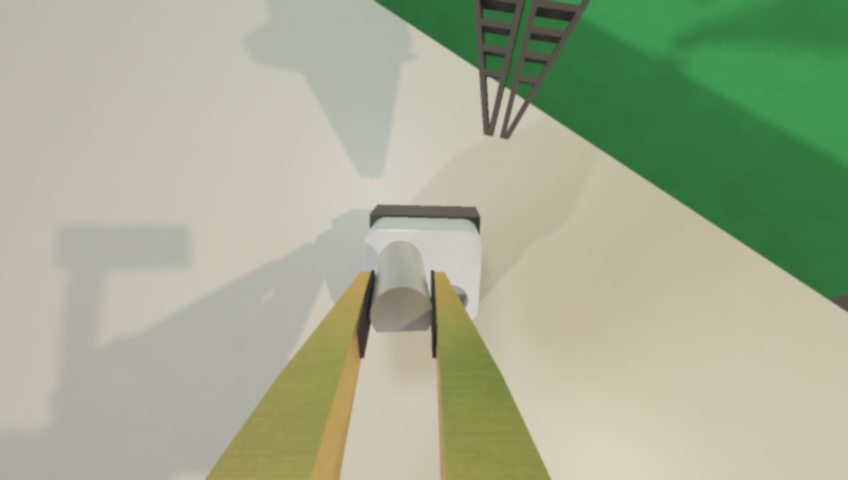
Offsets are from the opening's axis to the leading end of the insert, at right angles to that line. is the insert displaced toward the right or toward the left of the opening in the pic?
toward the left

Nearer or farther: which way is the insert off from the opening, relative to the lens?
Nearer

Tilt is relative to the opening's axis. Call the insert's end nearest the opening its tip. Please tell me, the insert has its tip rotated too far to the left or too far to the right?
Too far to the left.

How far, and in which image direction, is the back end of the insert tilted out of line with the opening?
6° to the right
